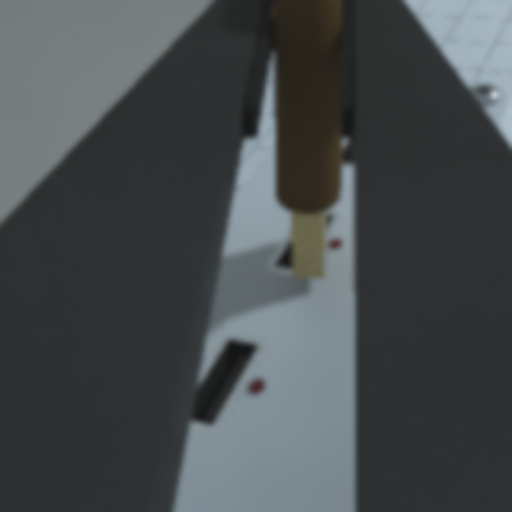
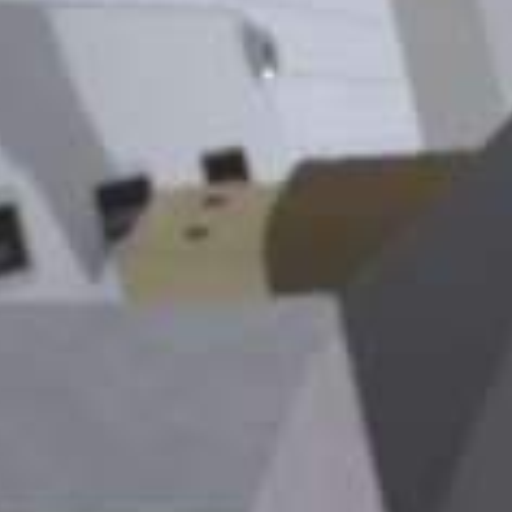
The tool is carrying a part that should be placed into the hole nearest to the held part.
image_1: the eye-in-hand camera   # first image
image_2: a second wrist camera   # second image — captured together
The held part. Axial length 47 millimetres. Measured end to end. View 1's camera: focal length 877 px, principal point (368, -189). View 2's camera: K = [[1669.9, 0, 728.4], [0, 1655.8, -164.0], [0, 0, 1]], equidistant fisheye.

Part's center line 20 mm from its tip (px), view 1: (309, 129)
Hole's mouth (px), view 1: (305, 240)
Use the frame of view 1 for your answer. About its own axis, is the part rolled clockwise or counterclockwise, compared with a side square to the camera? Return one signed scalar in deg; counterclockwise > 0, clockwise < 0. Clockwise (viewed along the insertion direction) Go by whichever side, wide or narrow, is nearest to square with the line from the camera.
-3
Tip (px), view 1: (310, 248)
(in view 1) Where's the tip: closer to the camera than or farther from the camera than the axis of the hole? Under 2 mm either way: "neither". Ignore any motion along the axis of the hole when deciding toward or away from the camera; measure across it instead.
Closer
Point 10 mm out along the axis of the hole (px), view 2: (242, 183)
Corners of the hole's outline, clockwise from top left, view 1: (307, 212), (334, 215), (302, 271), (273, 266)
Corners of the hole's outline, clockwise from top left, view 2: (91, 185), (148, 172), (161, 227), (105, 245)
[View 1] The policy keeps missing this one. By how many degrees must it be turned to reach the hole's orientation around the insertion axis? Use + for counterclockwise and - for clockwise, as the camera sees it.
-21°
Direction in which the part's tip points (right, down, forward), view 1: [-0.01, 0.97, 0.25]
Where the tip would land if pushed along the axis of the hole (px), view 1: (312, 261)
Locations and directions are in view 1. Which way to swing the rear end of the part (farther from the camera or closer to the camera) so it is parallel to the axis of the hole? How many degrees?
4° farther
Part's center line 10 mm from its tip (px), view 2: (264, 241)
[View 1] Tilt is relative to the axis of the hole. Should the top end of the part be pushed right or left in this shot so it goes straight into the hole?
Left.
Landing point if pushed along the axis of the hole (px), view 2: (117, 250)
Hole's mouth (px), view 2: (127, 207)
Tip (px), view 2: (142, 245)
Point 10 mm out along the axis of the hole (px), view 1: (295, 182)
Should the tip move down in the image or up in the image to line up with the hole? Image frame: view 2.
Up
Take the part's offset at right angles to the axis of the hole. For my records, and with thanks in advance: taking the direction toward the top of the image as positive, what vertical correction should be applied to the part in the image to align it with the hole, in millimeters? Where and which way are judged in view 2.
+3.1 mm
